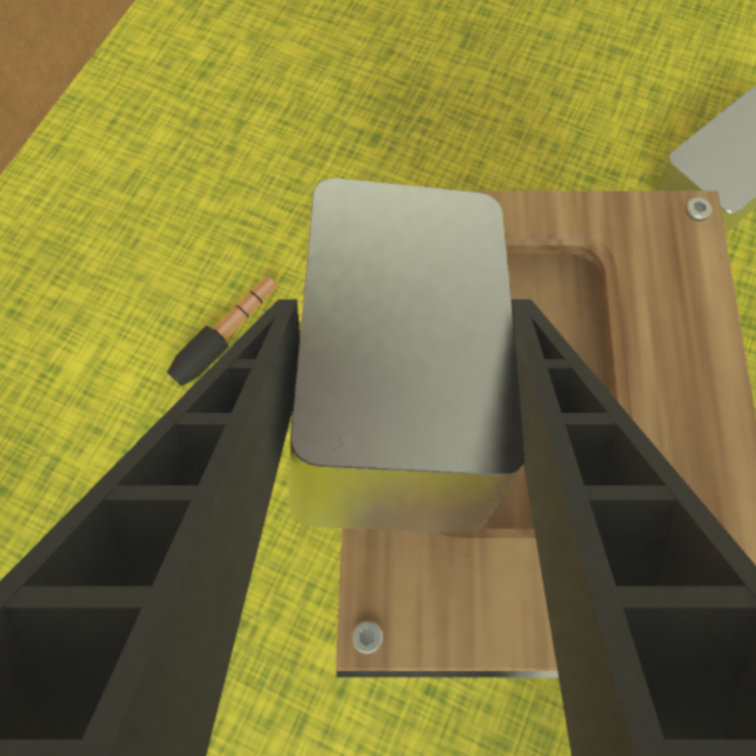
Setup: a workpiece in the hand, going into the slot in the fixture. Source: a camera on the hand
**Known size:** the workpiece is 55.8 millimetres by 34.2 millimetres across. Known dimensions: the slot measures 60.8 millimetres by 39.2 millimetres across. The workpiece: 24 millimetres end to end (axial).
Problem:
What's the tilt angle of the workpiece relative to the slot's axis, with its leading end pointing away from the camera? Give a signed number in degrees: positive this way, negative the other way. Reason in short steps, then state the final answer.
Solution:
If it were straight, the workpiece would be seen about 18° from end-on
It's seen about 31° from end-on
Its rear end leans 31 - 18 = 13° farther from the camera, so its leading end points closer to the camera
Answer: -13

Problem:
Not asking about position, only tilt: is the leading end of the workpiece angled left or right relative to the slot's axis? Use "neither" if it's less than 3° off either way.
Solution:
left

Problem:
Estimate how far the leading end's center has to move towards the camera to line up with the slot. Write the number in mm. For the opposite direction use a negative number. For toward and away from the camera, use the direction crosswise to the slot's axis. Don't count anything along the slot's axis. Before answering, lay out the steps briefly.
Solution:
Leading end at (392, 385), slot at (521, 373)
Gap along the axis ≈ 9.9 mm
Pushed straight in, it lands at (394, 400)
Its miss has a component of 43.5 px closer to the camera
Scale that way ≈ 4.75 px/mm
Offset = 43.5 / 4.75 = 9.2 mm
Answer: -9.2

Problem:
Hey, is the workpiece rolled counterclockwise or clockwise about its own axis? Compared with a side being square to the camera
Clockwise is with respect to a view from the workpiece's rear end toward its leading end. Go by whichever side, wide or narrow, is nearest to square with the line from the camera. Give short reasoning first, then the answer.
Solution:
Across its leading end, its midline runs from (299, 379) to (481, 391)
Square to the camera, that would run from (302, 364) to (480, 406)
So it's rolled about 11° counterclockwise
Answer: counterclockwise
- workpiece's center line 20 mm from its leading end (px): (406, 325)
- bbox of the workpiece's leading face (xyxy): [286, 262, 490, 534]
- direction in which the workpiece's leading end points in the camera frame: [-0.16, 0.56, 0.81]
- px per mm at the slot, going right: 5.0
